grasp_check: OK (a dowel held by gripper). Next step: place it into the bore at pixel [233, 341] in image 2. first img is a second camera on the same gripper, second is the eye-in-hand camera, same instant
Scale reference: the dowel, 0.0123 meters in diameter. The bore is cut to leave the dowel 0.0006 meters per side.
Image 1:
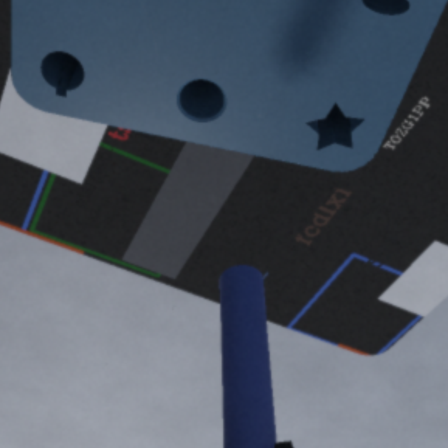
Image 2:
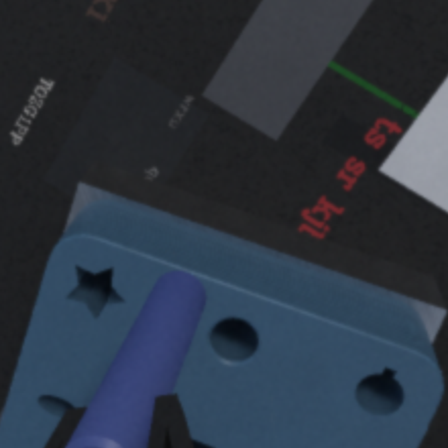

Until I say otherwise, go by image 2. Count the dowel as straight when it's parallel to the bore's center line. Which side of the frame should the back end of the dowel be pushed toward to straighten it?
Right

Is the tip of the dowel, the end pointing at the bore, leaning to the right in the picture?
Yes

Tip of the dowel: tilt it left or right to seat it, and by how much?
Left by 4°

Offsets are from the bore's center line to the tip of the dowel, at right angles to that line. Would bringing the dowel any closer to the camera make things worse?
Yes

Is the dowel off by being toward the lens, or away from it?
Toward the lens, 30 mm.

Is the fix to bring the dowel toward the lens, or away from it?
Away from the lens, 30 mm.

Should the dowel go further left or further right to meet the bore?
right
